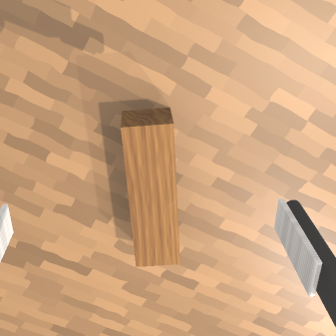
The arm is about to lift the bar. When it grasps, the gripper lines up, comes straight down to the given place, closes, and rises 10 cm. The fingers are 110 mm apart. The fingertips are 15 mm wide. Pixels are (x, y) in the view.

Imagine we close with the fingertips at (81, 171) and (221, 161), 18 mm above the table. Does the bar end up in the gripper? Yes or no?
Yes
